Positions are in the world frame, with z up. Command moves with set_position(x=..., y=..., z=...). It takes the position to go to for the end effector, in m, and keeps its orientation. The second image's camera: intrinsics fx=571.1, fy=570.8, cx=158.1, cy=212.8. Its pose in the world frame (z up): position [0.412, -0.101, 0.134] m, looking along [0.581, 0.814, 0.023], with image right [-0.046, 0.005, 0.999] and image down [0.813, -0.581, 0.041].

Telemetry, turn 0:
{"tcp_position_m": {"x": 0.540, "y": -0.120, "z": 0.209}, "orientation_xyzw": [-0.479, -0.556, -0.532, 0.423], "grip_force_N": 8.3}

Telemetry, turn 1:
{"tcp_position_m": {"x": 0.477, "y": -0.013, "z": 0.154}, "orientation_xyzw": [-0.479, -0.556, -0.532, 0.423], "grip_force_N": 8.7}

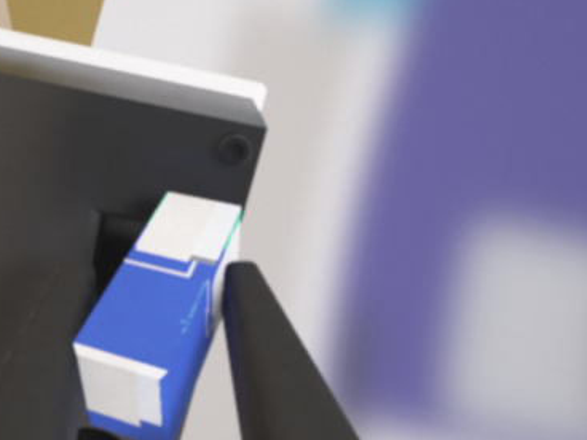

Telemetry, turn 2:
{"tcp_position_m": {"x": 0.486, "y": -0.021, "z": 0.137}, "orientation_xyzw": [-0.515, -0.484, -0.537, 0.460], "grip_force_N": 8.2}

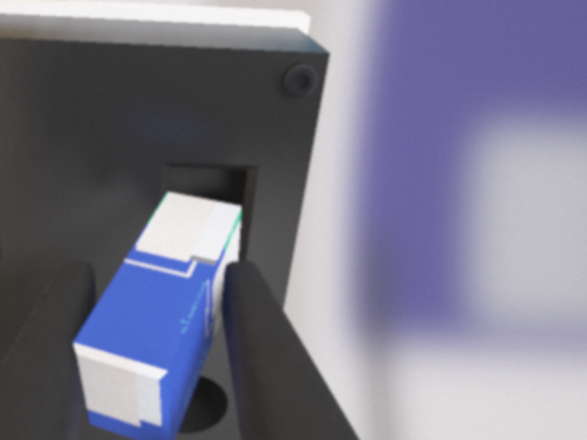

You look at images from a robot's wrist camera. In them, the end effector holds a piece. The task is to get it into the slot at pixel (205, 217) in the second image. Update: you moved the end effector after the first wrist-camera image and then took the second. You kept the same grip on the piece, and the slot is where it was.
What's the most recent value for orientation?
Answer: [-0.515, -0.484, -0.537, 0.460]
